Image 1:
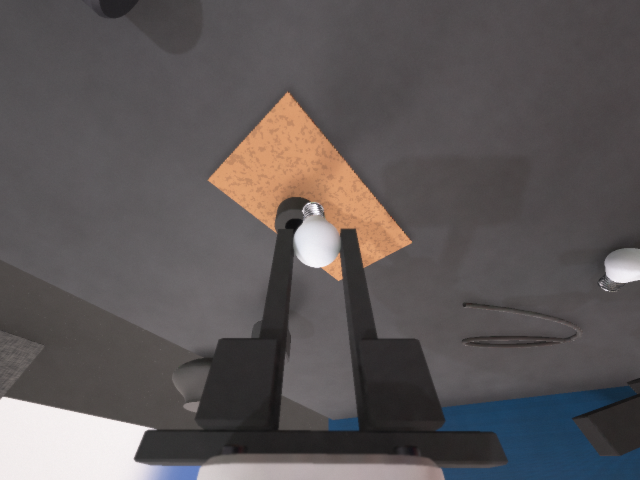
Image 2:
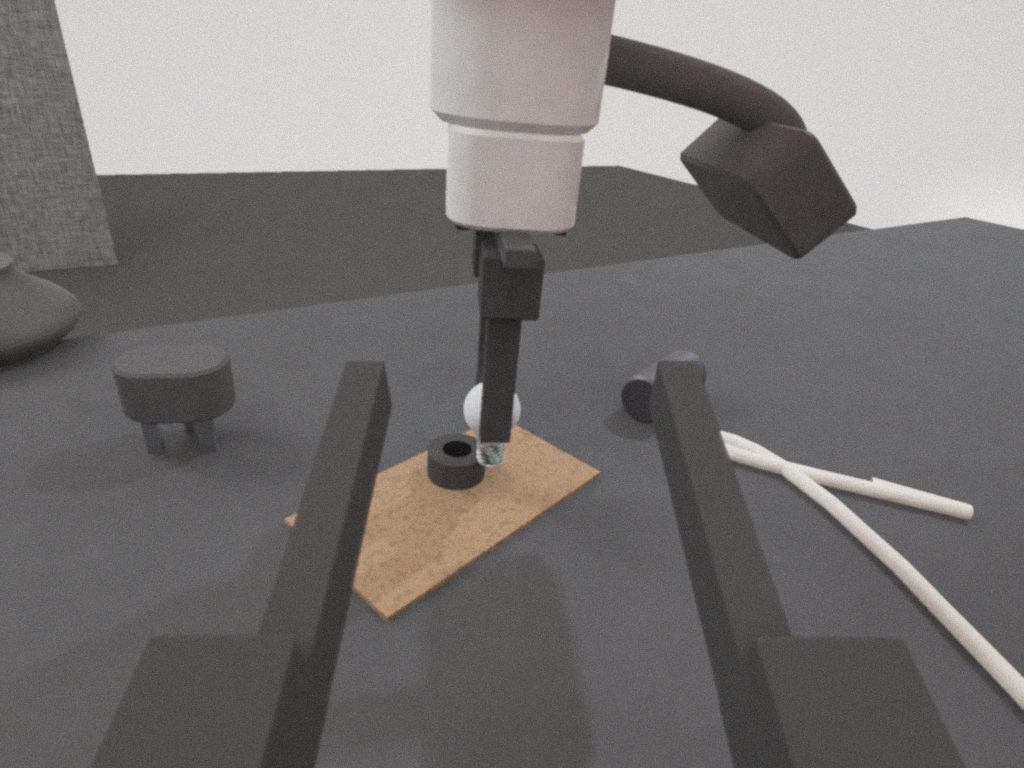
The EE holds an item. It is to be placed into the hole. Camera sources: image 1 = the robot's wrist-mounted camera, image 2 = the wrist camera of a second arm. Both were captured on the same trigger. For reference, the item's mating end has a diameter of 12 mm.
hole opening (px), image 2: [457, 448]
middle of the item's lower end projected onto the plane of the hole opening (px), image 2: [490, 462]

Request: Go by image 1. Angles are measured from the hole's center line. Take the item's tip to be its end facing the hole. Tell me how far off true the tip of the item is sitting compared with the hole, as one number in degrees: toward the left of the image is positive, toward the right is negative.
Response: 4°
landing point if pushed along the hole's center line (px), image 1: [313, 207]
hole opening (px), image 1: [296, 227]
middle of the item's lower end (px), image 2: [490, 458]
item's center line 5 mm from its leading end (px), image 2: [490, 449]

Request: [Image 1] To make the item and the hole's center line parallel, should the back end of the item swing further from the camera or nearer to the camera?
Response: nearer

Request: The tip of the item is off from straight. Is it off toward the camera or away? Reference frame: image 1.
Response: toward
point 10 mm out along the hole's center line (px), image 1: [295, 238]

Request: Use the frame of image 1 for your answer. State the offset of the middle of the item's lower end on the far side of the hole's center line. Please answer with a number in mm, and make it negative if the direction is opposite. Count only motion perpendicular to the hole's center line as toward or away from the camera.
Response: -14.7

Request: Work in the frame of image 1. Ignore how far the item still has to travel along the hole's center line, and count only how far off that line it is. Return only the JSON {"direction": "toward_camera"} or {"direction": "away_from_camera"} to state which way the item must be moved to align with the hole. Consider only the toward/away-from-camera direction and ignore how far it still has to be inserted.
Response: {"direction": "away_from_camera"}
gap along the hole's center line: 2.0 mm
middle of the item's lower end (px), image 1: [313, 209]
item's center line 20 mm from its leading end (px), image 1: [316, 234]
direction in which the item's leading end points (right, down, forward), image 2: [-0.04, 0.84, 0.55]
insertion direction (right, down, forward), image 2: [-0.08, 0.87, 0.48]
